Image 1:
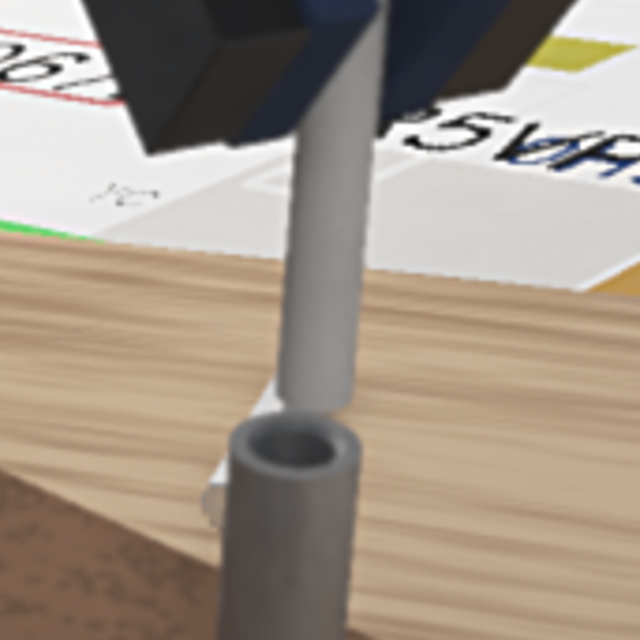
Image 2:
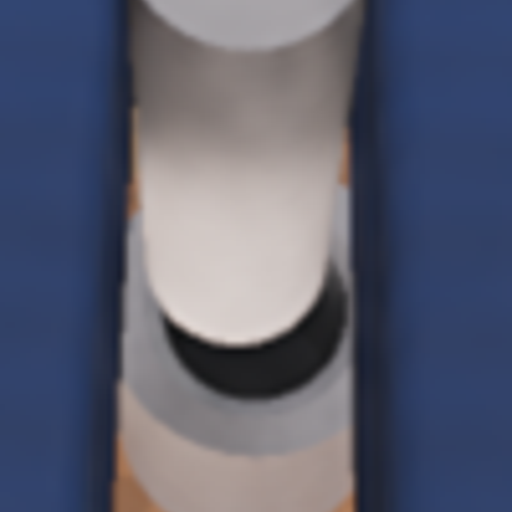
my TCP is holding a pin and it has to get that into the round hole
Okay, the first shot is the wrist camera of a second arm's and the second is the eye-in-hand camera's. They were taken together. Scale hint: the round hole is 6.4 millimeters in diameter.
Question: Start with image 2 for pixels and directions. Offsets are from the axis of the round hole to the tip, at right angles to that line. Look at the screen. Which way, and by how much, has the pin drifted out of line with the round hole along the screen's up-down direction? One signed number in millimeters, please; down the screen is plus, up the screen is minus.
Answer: -0.9 mm
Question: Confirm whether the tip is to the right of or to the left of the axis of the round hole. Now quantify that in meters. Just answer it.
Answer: 0.0007 m left
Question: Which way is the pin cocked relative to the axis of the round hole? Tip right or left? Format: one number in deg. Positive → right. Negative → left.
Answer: 0.0
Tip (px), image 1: (313, 393)
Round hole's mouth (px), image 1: (295, 444)
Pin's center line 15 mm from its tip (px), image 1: (328, 215)
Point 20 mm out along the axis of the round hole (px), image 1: (314, 209)
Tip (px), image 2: (235, 252)
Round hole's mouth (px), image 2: (254, 305)
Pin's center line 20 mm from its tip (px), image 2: (241, 119)
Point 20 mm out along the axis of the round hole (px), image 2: (262, 185)
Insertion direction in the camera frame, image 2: [0.05, 0.30, 0.95]
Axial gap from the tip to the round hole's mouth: 0.0047 m
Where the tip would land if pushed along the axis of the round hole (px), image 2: (234, 279)
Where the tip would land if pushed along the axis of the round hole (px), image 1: (309, 447)
